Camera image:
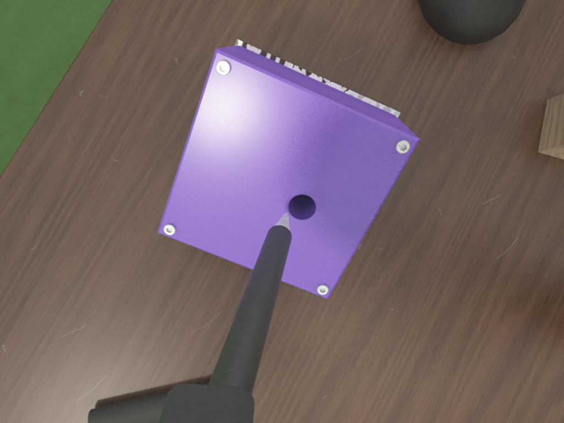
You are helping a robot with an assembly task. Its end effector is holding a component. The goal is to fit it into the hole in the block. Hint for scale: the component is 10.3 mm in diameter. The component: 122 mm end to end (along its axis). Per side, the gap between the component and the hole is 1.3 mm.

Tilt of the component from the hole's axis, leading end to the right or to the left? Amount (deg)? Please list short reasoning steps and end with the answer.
Leading end at (286, 213)
50 mm back along its center line: (267, 272)
If it were straight, that would be at (278, 272)
The difference has a component of 10.7 px to the left
At about 2.91 px/mm, that's 10.7 / 2.91 = 3.7 mm
Its tail end leans asin(3.7 / 50) = 4° that way, so its leading end points to the right
So: 4 deg right
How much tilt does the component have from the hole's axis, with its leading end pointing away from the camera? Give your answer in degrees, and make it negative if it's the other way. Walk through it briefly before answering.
If it were straight, the component would be seen about 24° from end-on
It's seen about 25° from end-on
Its tail end leans 25 - 24 = 1° further from the camera, so its leading end points nearer to the camera
So: -1
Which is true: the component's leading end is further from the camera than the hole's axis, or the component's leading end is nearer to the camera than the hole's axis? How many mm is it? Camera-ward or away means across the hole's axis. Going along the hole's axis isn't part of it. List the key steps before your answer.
Leading end at (286, 213), hole at (302, 207)
Gap along the axis ≈ 1.9 mm
Pushed straight in, it lands at (287, 211)
Its miss has a component of 5.6 px further from the camera
Scale that way ≈ 1.99 px/mm
Offset = 5.6 / 1.99 = 2.8 mm
So: 2.8 mm further
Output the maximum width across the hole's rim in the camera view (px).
28
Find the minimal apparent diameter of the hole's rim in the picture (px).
26
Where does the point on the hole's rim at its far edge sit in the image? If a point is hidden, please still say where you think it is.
(300, 219)
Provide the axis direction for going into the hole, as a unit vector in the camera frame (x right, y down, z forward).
[0.07, -0.40, 0.91]
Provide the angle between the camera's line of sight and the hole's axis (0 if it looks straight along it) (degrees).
23
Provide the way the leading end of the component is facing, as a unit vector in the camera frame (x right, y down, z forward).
[0.14, -0.40, 0.90]
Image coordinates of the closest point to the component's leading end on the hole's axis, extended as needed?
(302, 209)
